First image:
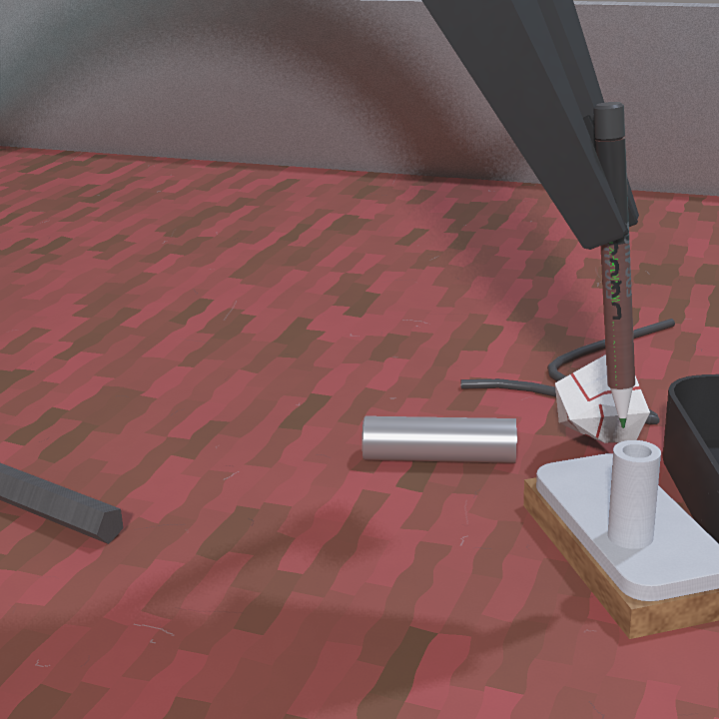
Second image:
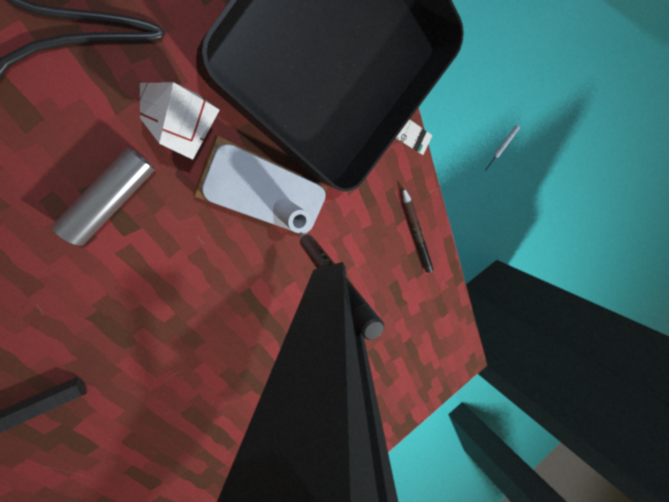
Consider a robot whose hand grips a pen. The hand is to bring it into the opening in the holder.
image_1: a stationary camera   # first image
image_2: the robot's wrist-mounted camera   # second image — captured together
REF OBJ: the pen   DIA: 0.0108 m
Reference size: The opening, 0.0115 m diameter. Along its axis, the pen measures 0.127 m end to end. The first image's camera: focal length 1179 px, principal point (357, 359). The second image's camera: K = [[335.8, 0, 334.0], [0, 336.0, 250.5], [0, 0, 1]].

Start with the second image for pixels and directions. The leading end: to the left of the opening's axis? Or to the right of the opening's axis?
Left
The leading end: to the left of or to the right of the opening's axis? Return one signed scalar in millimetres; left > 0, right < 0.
3.8
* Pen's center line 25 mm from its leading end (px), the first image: (620, 368)
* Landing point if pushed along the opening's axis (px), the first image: (621, 452)
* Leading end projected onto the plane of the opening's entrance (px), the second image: (295, 228)
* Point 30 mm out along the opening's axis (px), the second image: (315, 233)
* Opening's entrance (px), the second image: (299, 221)
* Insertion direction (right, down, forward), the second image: [-0.45, -0.35, 0.82]
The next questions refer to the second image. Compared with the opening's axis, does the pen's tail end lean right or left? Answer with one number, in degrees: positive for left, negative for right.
6.9
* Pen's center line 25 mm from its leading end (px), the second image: (309, 244)
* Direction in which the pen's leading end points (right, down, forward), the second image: [-0.34, -0.38, 0.86]
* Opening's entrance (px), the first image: (637, 451)
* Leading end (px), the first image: (623, 427)
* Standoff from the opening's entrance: 11.0 mm
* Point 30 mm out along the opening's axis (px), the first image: (642, 383)
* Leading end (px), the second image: (300, 232)
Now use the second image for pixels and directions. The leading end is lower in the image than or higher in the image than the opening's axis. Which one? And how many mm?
Lower, 5.1 mm
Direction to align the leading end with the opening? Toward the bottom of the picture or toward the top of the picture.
Up
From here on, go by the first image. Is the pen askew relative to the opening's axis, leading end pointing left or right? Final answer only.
Right
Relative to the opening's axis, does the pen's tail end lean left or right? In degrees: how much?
Left, 6.0°
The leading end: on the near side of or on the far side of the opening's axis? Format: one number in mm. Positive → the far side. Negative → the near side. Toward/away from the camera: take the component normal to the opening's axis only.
-2.3
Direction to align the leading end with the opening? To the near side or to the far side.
Far side
